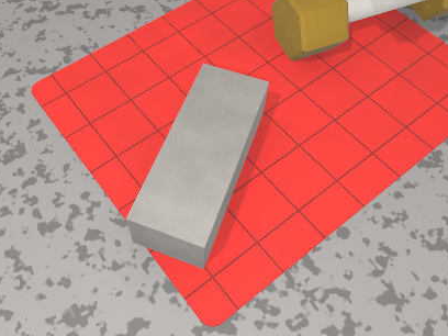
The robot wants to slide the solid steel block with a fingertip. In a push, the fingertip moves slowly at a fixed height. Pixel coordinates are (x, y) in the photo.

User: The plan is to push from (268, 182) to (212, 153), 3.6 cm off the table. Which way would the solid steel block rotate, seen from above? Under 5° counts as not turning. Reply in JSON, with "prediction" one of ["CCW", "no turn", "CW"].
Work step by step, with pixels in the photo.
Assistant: In the photo, it goes mostly left.
The center of mass is at (203, 159). Projected to the push's height, it's at (203, 149).
The push's line passes through the center of mass.
Pushing left, through the center of mass, slides it with almost no turn.
Answer: {"prediction": "no turn"}
